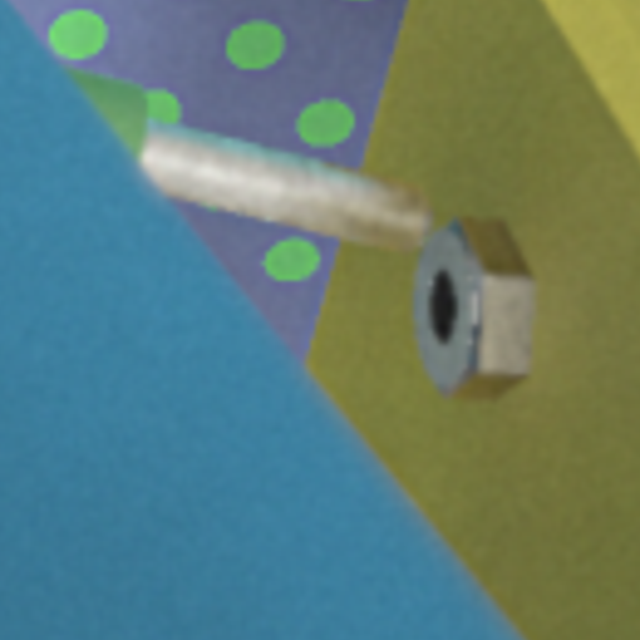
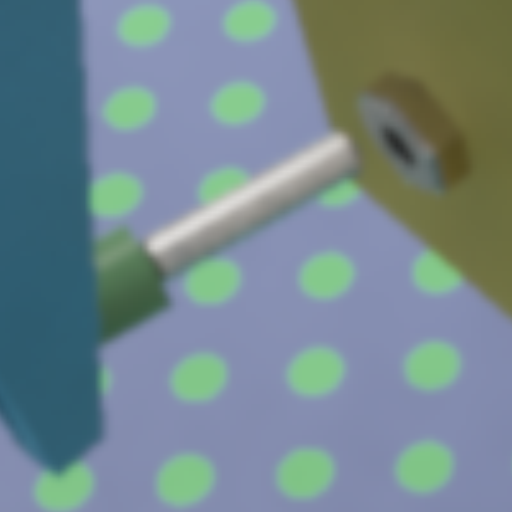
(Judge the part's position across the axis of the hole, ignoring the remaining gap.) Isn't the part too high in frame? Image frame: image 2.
Yes
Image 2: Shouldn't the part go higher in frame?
No
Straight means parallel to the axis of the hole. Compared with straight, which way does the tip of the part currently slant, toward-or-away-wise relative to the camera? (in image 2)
Toward the camera
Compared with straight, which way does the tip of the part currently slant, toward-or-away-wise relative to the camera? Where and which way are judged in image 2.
Toward the camera
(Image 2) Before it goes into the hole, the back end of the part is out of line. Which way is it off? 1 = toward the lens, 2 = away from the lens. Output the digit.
2
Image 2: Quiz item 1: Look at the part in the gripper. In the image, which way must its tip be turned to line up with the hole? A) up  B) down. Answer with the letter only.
A
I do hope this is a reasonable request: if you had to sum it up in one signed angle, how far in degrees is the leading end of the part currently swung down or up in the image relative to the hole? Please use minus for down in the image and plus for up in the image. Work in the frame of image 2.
-8°
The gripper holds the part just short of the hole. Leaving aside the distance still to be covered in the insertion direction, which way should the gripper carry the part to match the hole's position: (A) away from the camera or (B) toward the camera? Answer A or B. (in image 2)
B
